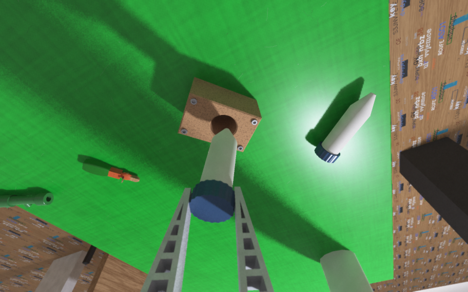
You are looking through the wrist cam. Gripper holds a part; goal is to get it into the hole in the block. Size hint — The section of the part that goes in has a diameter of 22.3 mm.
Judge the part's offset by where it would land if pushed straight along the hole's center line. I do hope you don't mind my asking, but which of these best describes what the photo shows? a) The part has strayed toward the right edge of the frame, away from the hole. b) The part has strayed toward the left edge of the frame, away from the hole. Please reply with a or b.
a
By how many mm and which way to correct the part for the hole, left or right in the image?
3 mm left
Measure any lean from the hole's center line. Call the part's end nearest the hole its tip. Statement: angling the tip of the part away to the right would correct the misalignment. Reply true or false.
false
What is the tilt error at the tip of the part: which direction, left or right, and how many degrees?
Right, 7°
